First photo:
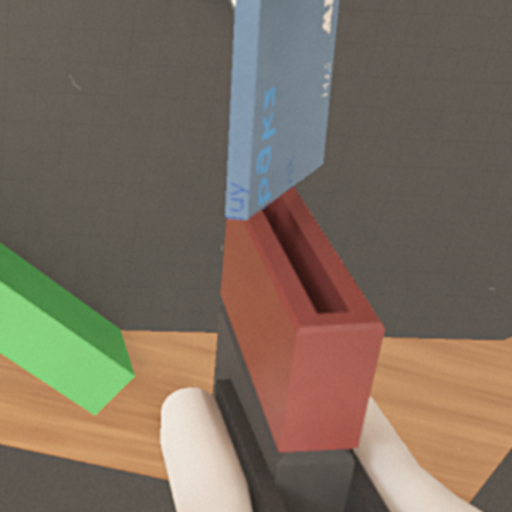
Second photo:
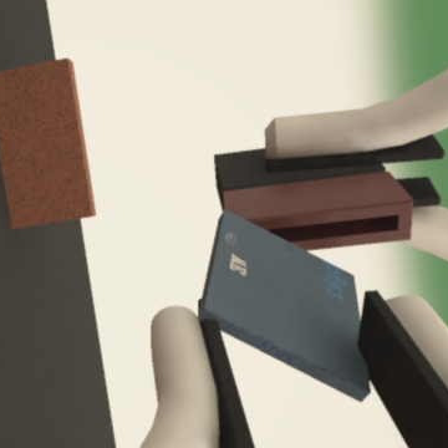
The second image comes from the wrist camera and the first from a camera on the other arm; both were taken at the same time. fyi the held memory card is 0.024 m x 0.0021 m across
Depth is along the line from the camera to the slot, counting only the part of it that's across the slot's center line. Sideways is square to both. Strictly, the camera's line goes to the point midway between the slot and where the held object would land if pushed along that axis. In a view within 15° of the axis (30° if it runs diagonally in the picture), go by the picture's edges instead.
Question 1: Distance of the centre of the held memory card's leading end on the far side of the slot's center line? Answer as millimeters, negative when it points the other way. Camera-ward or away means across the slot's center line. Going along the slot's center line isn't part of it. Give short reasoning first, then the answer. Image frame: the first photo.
The first photo: leading end at [278, 189], slot at [296, 246]
The second photo: leading end at [285, 246], slot at [321, 231]
Let g be the gap along the axis, d the offset away from the first photo's camera, and s the offset to the right in the first photo
s ≈ -2.4 mm
In the first photo it looks 5.6 mm out along the axis: 0.89 g + 0.46 d + 0.01 s = 5.6
In the second photo it looks -0.3 mm out along the axis: 0.47 g - 0.57 d - 0.67 s = -0.3
Solving: g = 3.2 mm, d = 6.0 mm
=> 6.0

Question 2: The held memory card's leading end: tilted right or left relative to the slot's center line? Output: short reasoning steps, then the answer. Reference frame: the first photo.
Leading end at [278, 189]
10 mm back along its center line: [286, 87]
If it were straight, that would be at [290, 91]
The difference has a component of 4.9 px left
At about 10.86 px/mm, that's 4.9 / 10.86 = 0.5 mm
Its back end leans asin(0.5 / 10) = 3° that way, so its leading end points right
=> Right

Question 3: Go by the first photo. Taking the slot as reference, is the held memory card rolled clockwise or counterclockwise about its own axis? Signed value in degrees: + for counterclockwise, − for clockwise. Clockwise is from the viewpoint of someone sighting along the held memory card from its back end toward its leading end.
-33

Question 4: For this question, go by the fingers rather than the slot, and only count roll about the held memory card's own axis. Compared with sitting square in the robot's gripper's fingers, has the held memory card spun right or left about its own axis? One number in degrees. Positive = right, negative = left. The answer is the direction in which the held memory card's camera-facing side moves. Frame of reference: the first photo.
-27

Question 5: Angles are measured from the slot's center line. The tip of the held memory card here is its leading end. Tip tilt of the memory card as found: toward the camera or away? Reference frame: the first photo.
As found, the tip is tilted 10° toward the camera.

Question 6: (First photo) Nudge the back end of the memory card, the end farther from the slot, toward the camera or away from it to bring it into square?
Toward the camera
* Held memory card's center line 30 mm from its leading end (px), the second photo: [283, 347]
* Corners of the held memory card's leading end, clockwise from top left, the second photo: [224, 208], [354, 274], [346, 284], [218, 218]
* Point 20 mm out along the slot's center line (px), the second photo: [351, 289]
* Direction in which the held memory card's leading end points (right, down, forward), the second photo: [0.25, -0.49, 0.83]
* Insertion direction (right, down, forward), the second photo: [0.08, -0.48, 0.87]
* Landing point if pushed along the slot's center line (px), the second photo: [282, 238]
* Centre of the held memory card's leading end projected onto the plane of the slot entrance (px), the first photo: [275, 218]

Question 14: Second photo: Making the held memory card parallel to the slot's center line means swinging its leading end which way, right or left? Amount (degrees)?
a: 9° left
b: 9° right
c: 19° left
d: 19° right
a
